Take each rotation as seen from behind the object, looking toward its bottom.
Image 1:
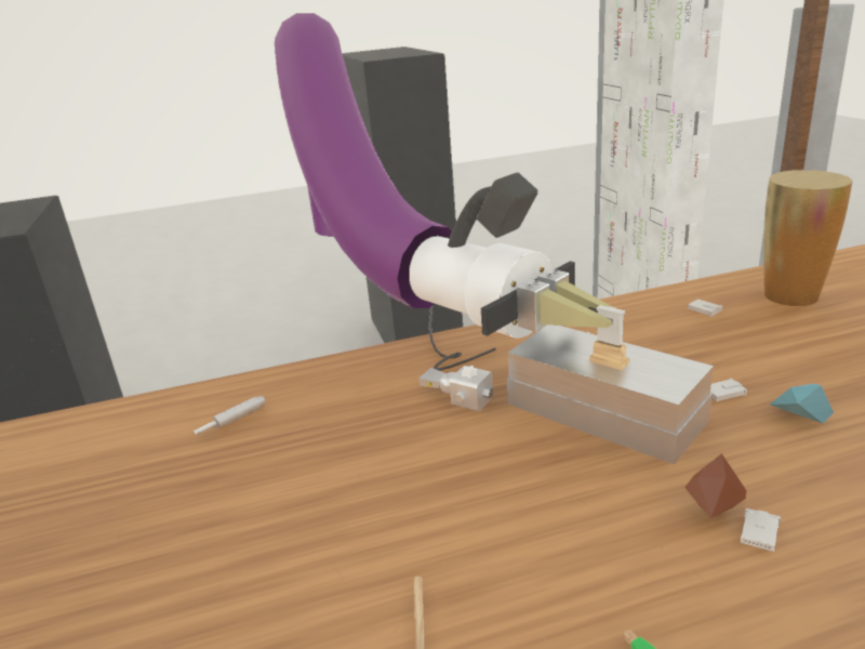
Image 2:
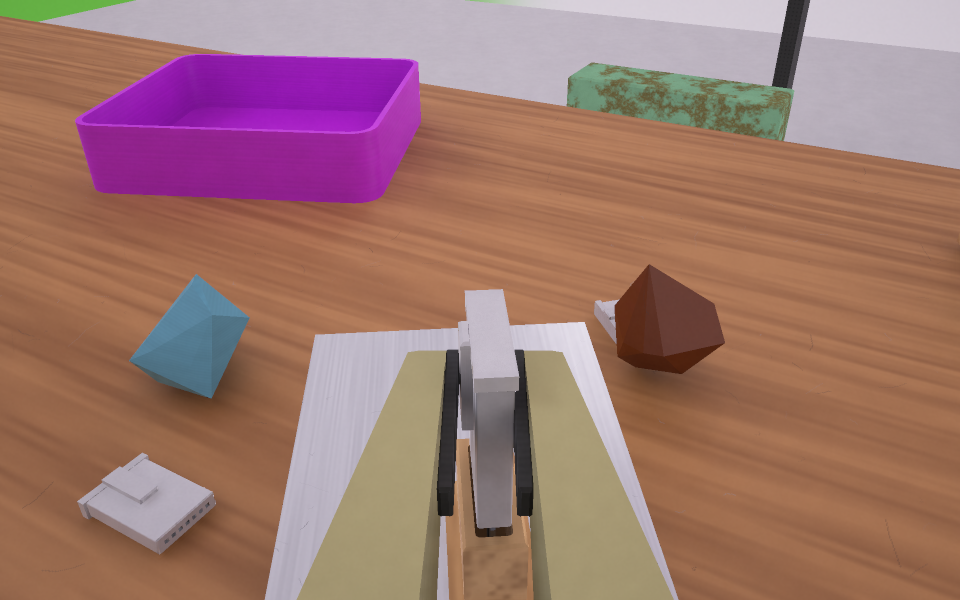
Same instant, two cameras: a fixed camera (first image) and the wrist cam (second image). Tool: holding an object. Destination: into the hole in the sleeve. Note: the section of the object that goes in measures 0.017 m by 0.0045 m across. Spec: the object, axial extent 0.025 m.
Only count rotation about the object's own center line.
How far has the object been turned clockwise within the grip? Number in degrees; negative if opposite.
-4
